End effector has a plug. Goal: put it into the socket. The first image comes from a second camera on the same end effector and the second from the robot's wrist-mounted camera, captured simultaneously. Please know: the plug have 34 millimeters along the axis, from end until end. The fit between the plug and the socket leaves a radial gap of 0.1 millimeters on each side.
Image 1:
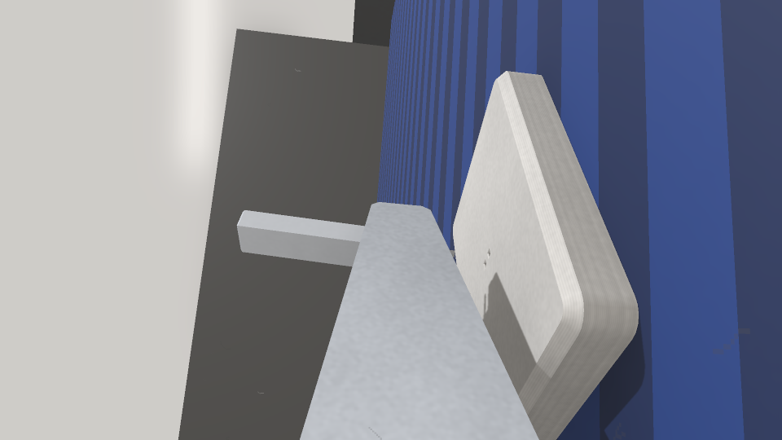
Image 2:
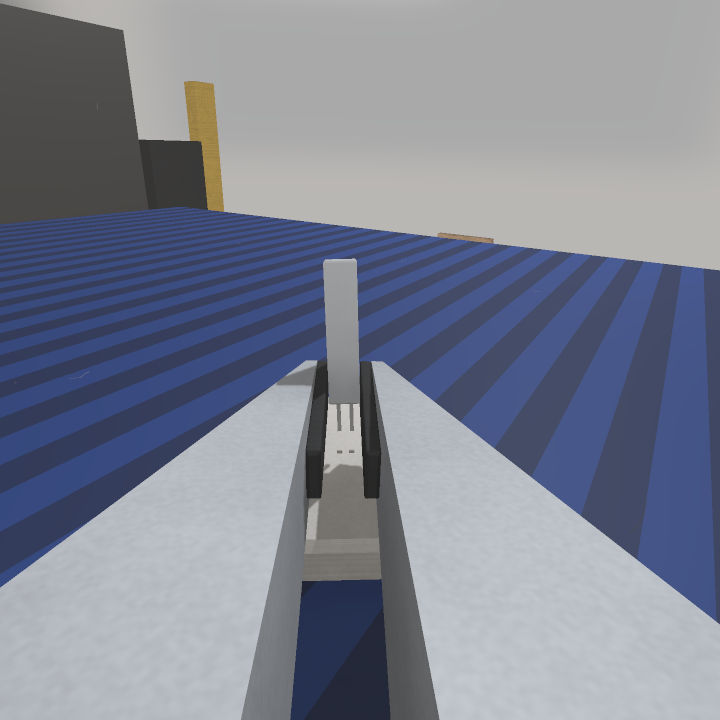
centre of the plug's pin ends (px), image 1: (453, 259)
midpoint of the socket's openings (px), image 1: (486, 259)
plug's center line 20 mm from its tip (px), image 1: (329, 242)
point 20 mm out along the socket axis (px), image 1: (363, 248)
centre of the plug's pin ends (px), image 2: (345, 430)
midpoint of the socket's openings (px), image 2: (345, 451)
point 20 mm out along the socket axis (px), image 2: (346, 364)
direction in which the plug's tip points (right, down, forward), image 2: [0.02, 0.95, 0.30]
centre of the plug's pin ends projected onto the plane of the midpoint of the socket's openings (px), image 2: (345, 453)
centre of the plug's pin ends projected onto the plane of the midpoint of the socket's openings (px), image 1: (487, 262)
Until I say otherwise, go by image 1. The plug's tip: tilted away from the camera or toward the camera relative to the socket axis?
toward
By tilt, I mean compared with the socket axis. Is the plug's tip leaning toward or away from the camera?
It's leaning toward the camera.
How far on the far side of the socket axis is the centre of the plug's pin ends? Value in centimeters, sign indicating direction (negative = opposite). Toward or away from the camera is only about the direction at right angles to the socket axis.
-0.04
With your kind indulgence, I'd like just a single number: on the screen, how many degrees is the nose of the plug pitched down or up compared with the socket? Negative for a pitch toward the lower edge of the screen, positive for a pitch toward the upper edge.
-2.7°
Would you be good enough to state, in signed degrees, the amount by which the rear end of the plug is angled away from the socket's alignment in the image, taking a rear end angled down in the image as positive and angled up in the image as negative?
-2.7°
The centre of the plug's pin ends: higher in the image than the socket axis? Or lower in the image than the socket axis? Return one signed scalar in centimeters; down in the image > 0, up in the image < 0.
+0.05
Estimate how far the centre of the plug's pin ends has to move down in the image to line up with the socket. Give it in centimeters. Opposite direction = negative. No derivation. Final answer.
-0.05
